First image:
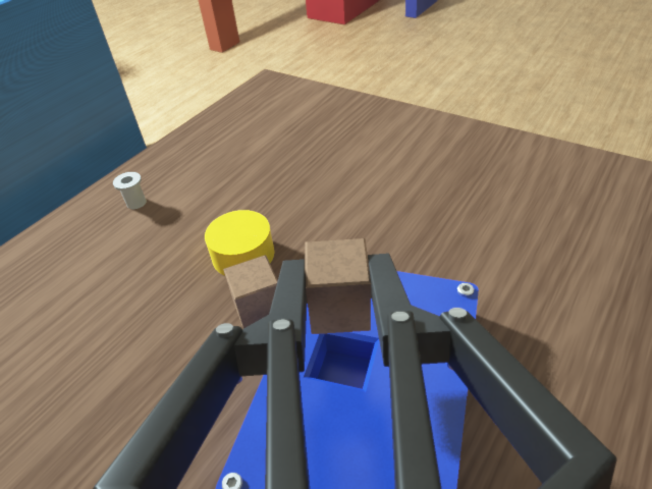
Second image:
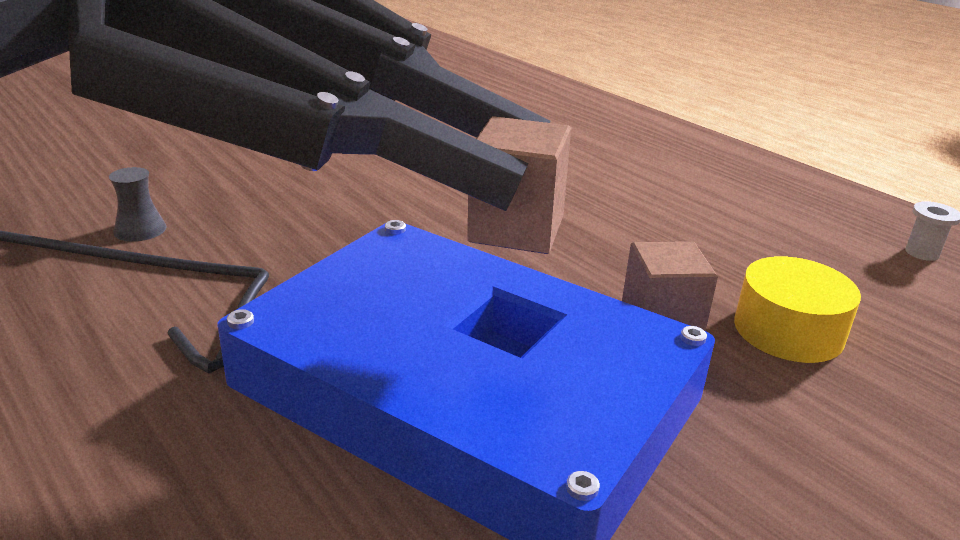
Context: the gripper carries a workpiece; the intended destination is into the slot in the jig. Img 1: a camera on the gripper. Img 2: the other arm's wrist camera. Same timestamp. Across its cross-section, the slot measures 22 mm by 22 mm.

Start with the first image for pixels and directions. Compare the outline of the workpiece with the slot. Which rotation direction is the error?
Counterclockwise

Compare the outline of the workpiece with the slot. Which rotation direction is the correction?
Clockwise

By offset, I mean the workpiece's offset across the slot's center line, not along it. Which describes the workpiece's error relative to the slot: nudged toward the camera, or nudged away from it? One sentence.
It's nudged away from the camera.
